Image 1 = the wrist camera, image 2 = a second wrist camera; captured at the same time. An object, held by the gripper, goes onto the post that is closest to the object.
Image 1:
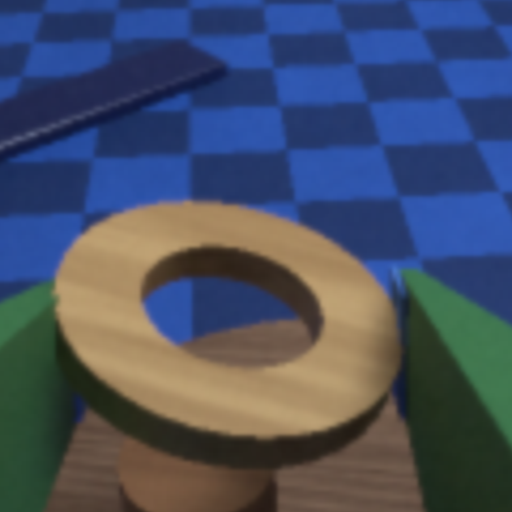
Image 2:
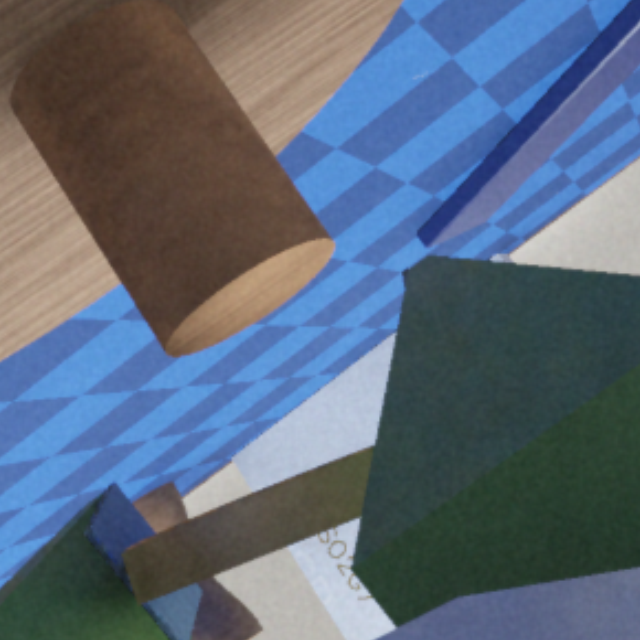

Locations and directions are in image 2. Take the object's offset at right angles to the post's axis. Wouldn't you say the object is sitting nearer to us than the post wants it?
No
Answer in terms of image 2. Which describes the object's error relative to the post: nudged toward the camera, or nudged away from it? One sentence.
It's nudged away from the camera.
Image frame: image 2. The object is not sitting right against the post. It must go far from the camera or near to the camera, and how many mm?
Near to the camera, by 3.5 mm.
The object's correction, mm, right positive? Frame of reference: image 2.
3.9 mm
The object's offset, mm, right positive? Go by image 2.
-3.9 mm
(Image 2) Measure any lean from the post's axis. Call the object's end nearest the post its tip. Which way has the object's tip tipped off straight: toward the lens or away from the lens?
Toward the lens, by 3°.
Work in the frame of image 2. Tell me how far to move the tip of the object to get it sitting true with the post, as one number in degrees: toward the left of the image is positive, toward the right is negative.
13°
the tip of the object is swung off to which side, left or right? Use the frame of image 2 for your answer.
right
